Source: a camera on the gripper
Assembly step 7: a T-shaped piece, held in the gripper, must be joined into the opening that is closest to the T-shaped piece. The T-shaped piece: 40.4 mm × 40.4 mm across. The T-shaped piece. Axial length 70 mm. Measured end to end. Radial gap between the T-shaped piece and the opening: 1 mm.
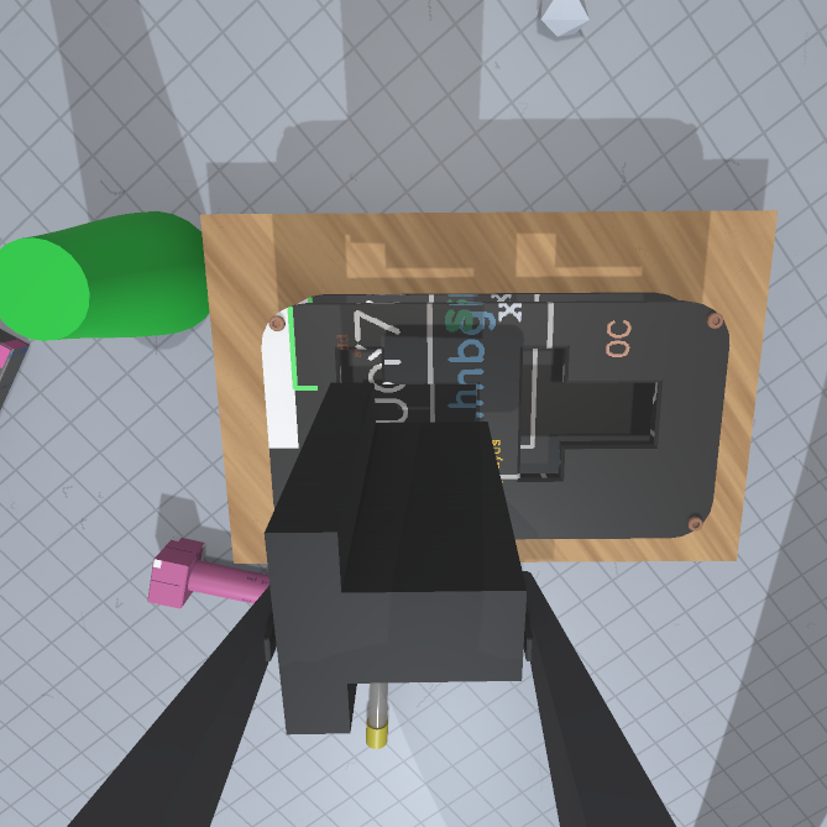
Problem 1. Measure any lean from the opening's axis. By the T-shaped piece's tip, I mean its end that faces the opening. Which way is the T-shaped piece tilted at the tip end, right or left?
Left

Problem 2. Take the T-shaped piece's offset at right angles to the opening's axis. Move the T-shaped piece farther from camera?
No

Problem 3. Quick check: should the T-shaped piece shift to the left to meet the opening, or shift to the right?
It should shift to the left.

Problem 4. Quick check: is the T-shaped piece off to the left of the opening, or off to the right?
It's off to the right.

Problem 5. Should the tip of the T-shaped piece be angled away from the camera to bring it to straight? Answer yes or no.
yes

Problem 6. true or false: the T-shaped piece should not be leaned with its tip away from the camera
false
